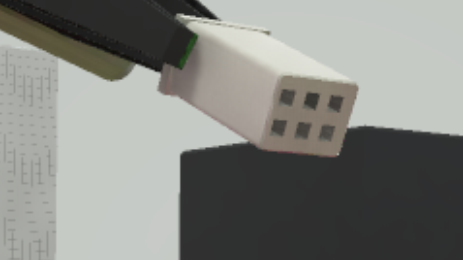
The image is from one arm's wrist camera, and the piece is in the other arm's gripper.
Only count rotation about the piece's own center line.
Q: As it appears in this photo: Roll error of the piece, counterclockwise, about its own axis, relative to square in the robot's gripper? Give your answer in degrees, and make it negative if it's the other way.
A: 16
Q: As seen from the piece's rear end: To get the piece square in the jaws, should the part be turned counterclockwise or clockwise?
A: Counterclockwise
